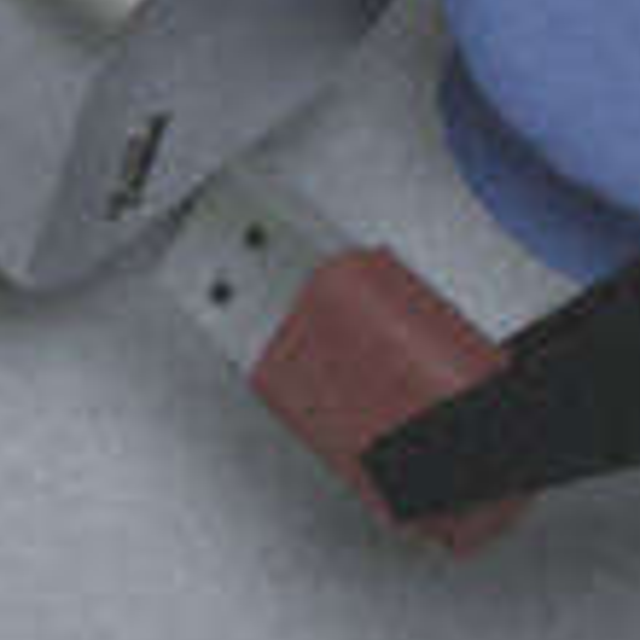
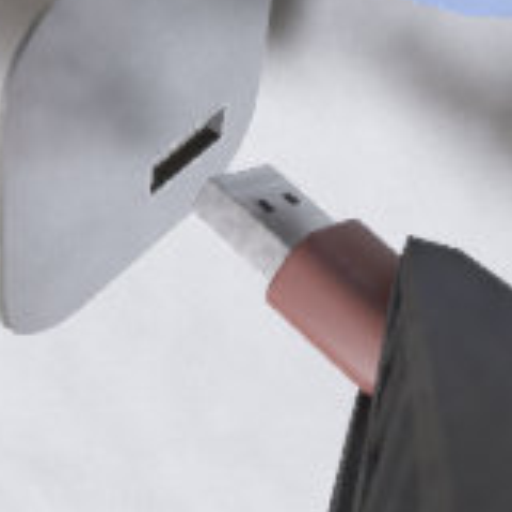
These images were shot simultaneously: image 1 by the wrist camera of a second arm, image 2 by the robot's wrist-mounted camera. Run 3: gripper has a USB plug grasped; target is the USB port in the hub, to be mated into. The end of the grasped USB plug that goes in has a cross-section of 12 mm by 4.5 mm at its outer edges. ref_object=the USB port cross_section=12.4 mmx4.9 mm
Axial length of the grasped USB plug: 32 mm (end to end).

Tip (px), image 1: [203, 214]
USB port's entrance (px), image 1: [136, 166]
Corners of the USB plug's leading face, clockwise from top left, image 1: [224, 154], [259, 149], [183, 272], [148, 278]
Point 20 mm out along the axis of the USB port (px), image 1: [337, 337]
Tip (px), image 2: [230, 184]
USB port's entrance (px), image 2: [188, 150]
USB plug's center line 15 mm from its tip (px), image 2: [331, 276]
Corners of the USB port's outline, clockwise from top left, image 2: [152, 164], [225, 104], [221, 136], [149, 196]
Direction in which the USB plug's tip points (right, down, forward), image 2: [-0.73, -0.61, 0.32]
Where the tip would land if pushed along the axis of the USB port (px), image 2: [182, 154]
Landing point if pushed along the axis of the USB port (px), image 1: [138, 159]
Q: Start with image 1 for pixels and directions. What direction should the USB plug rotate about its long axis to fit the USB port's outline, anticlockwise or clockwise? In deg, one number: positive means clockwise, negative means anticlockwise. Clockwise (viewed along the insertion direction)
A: -28
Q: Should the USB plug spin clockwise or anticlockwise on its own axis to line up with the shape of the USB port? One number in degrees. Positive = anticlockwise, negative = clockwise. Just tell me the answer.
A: 28
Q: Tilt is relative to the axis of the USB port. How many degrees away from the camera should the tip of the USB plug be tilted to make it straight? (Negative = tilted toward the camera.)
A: -9°
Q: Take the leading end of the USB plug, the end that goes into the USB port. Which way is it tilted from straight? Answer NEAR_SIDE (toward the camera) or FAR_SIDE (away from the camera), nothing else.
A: FAR_SIDE
